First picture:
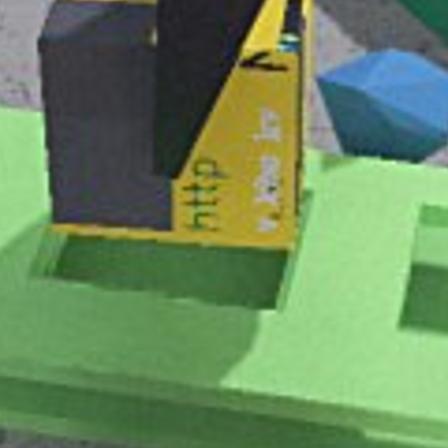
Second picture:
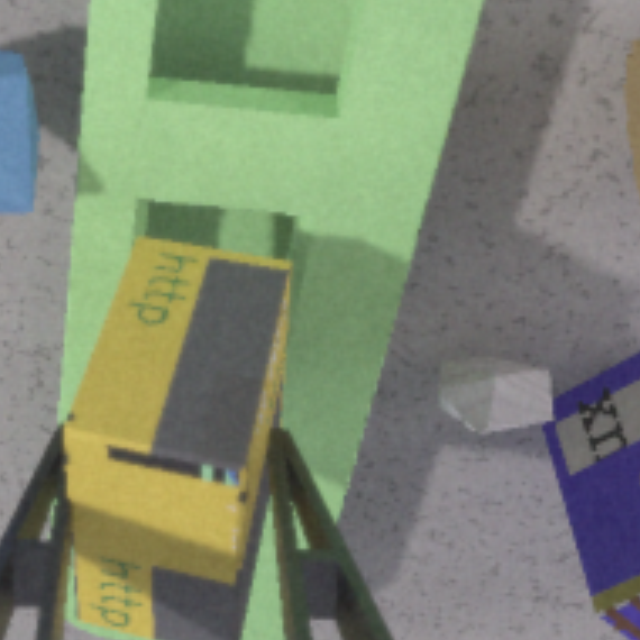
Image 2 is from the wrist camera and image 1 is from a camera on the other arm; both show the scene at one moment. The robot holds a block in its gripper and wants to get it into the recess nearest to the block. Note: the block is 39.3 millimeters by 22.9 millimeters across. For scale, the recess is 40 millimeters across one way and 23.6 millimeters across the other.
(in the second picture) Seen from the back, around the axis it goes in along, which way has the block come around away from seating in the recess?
Counterclockwise
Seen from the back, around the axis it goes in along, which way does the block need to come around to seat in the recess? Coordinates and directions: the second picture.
Clockwise
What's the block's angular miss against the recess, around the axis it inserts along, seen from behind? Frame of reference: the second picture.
6 degrees counterclockwise
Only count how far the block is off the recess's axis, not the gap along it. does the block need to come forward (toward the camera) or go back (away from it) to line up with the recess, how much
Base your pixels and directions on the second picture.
back, 2 mm
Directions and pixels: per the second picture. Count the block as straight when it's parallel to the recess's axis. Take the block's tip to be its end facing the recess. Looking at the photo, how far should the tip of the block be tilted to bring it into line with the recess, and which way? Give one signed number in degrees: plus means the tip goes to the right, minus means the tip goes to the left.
-12°
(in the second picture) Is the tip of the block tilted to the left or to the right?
The tip is tilted to the right.
